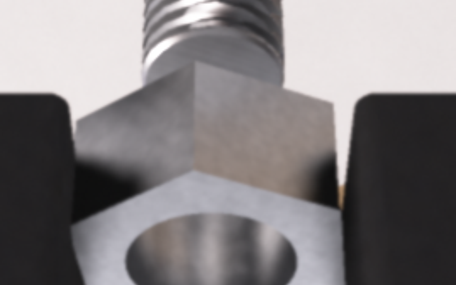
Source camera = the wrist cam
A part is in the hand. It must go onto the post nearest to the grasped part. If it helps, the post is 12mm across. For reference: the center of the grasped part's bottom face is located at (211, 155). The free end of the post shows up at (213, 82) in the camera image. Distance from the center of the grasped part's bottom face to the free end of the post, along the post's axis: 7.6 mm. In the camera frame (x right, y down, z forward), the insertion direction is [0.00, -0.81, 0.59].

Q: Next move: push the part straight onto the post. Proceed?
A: Yes. It's lined up and straight, so slide it straight on.
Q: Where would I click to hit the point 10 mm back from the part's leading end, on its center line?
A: (211, 262)
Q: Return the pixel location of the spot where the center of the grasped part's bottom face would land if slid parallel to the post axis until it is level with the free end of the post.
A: (211, 82)
